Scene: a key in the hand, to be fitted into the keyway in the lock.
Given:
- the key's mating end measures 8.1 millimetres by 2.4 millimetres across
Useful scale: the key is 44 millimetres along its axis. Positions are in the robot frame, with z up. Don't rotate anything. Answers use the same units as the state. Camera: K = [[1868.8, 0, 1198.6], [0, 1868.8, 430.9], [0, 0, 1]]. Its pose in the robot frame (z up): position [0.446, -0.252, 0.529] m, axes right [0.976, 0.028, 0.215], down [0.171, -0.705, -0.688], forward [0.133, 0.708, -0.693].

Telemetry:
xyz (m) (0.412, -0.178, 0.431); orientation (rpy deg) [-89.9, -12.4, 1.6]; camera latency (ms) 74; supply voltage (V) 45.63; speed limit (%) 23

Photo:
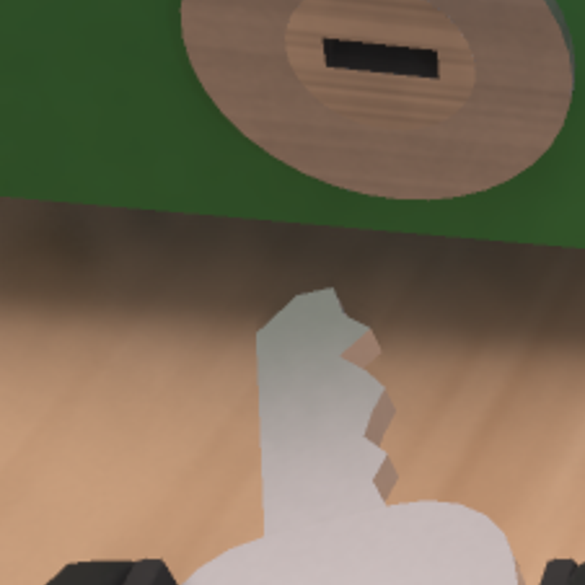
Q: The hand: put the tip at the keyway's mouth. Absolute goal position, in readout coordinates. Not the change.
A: (0.408, -0.153, 0.434)
